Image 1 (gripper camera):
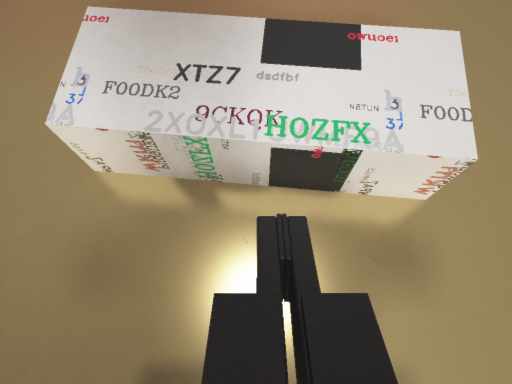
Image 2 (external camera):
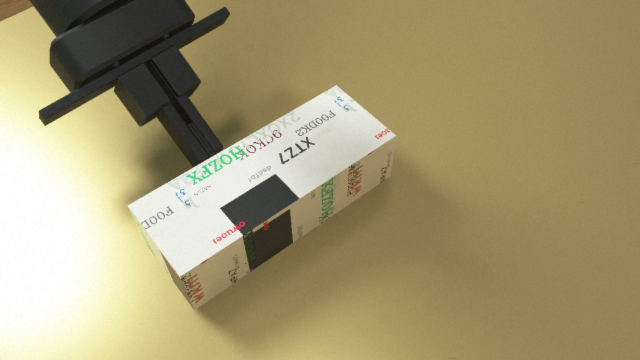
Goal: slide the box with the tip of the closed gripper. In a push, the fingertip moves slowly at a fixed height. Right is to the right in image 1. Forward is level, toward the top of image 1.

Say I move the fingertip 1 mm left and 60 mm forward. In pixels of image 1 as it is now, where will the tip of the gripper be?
(275, 102)

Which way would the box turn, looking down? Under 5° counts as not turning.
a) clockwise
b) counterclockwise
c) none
b
